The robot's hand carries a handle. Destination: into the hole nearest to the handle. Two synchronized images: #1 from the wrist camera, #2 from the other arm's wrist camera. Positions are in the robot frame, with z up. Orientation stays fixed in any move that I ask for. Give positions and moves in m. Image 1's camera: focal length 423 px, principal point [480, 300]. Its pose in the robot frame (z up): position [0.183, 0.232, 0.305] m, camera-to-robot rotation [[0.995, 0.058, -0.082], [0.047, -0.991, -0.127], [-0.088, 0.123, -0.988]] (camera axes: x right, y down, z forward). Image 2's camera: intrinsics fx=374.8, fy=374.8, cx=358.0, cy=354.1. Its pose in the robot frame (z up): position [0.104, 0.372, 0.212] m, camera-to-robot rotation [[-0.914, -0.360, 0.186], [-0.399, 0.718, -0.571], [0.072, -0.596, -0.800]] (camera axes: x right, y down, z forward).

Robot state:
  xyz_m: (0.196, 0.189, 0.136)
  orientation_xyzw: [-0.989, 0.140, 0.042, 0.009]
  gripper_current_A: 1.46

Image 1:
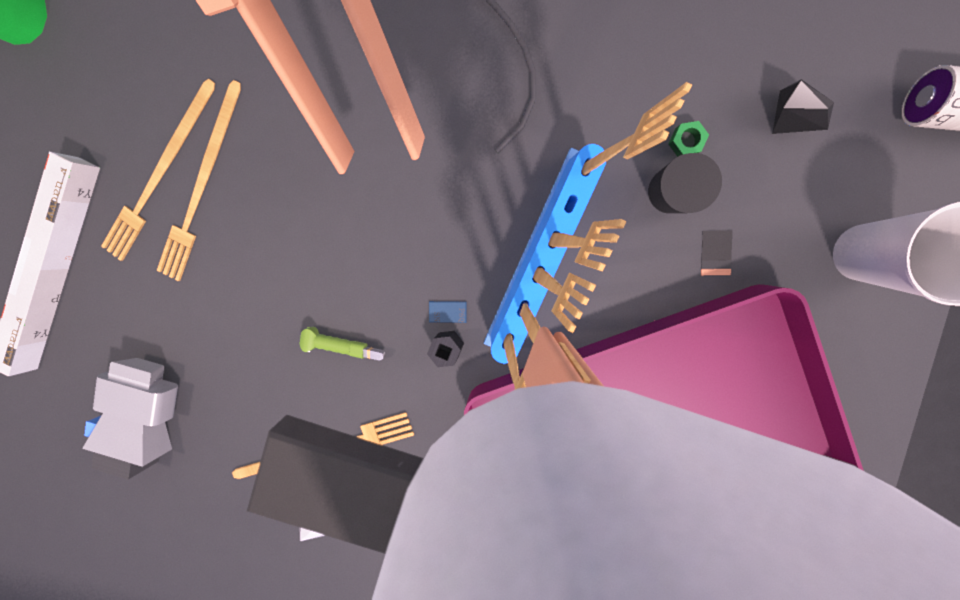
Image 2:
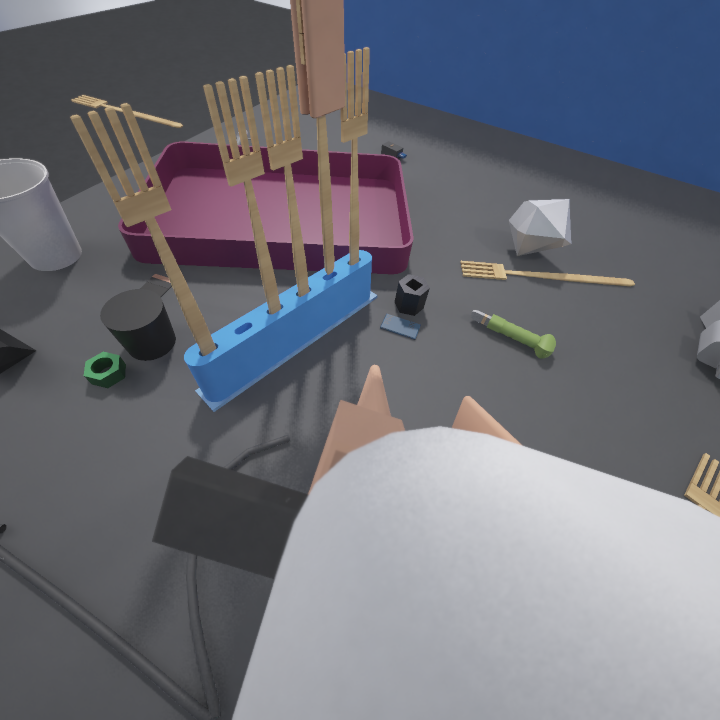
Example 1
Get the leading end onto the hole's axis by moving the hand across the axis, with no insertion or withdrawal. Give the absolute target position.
(0.196, 0.189, 0.136)
